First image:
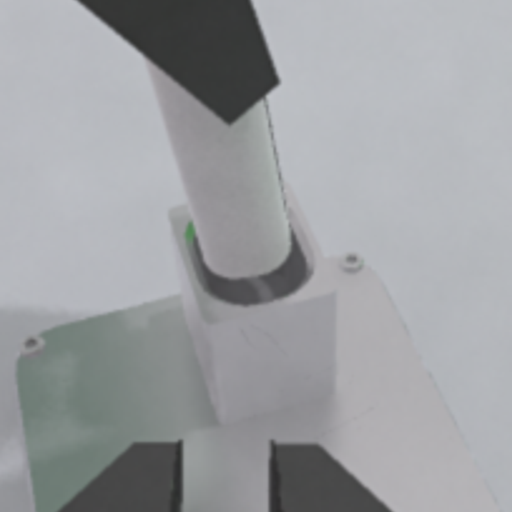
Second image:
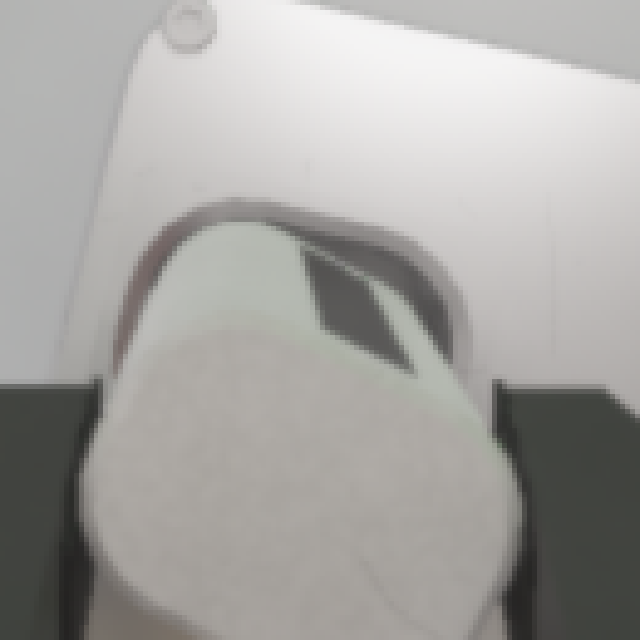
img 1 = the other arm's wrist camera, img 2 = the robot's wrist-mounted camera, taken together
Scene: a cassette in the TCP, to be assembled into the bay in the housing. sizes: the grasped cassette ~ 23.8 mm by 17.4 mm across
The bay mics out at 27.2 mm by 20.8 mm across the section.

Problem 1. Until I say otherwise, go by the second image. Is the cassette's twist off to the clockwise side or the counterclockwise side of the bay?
clockwise

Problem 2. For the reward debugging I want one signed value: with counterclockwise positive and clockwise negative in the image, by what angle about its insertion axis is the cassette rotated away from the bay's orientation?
-14.3°

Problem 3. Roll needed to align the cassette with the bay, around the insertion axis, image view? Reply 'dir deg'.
ccw 14.3

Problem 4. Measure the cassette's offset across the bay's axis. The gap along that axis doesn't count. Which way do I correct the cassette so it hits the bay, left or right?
right

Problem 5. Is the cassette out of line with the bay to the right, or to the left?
left

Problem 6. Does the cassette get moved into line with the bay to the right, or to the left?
right

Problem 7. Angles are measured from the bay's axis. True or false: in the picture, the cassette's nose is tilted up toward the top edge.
True

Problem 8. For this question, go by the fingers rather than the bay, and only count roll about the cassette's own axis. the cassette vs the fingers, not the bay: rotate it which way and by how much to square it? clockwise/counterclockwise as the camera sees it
counterclockwise, 27.0°

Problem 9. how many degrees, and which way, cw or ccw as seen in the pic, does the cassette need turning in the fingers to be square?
27.0° ccw

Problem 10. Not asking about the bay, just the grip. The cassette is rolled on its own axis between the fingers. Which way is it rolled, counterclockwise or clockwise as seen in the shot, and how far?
Clockwise, 27.0°
